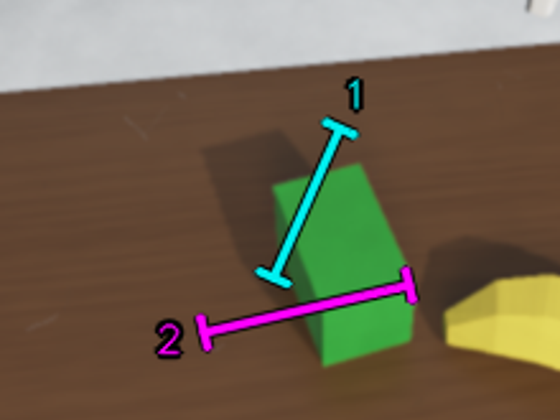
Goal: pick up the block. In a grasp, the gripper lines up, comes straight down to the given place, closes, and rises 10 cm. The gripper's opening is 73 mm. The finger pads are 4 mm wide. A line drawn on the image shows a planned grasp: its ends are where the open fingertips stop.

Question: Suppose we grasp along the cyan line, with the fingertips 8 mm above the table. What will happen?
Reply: A finger catches its edge, and pushes it aside.
